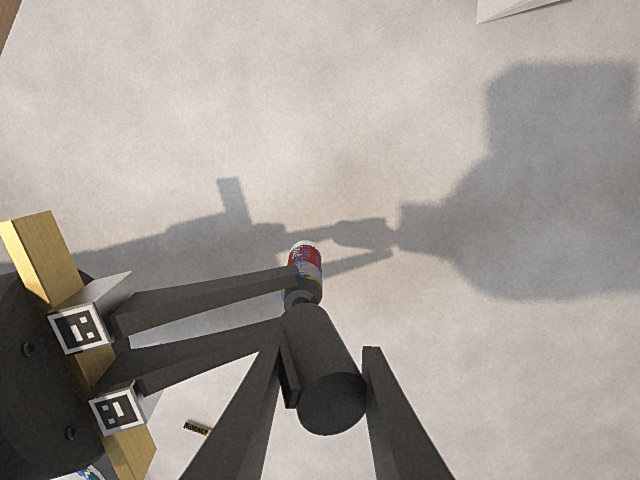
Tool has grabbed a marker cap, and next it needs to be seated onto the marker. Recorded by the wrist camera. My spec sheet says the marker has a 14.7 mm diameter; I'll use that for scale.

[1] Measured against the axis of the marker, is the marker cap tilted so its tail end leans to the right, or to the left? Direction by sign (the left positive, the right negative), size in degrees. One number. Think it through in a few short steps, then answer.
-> Leading end at (303, 327)
30 mm back along its center line: (327, 386)
If it were straight, that would be at (299, 384)
The difference has a component of 27.9 px to the right
At about 3.87 px/mm, that's 27.9 / 3.87 = 7.2 mm
Its tail end leans asin(7.2 / 30) = 14° that way, so its leading end points to the left
So: -14
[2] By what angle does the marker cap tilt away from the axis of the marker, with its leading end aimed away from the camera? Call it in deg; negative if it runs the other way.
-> -1
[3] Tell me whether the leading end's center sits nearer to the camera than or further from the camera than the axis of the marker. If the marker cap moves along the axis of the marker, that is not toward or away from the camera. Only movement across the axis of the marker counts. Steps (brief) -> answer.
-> Leading end at (303, 327), marker at (299, 314)
Gap along the axis ≈ 13.6 mm
Pushed straight on, it lands at (304, 309)
Its miss has a component of 5.1 px nearer to the camera
Scale that way ≈ 2.48 px/mm
Offset = 5.1 / 2.48 = 2.1 mm
So: Nearer
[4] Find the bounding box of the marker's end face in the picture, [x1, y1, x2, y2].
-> [293, 309, 305, 319]
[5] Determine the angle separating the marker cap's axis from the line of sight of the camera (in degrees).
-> 33
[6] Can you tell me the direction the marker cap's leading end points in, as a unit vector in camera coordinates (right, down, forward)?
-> [-0.26, -0.29, 0.92]
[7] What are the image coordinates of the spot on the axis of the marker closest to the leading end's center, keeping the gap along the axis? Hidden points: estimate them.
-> (298, 332)
